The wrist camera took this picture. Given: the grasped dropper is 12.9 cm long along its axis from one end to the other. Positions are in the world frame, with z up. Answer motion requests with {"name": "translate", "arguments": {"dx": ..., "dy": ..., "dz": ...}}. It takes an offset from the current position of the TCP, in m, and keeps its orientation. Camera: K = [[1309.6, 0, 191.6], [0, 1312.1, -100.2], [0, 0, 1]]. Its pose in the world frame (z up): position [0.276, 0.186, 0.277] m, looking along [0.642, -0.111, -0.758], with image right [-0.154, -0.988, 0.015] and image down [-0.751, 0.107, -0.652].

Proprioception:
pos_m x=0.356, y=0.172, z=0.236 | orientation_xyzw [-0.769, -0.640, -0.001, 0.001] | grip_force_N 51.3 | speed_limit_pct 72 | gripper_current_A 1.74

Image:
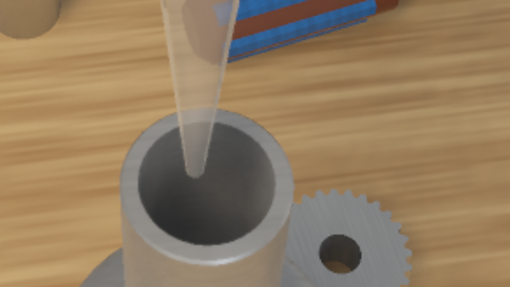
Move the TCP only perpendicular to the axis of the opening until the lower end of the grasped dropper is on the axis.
{"name": "translate", "arguments": {"dx": 0.000, "dy": -0.002, "dz": 0.000}}
